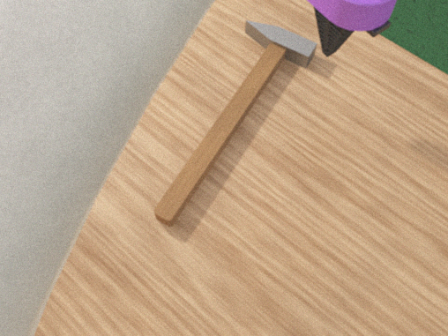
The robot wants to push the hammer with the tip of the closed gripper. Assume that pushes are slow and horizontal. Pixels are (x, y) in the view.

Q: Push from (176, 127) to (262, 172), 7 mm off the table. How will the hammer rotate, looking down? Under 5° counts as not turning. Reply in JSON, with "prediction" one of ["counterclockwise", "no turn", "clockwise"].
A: {"prediction": "counterclockwise"}
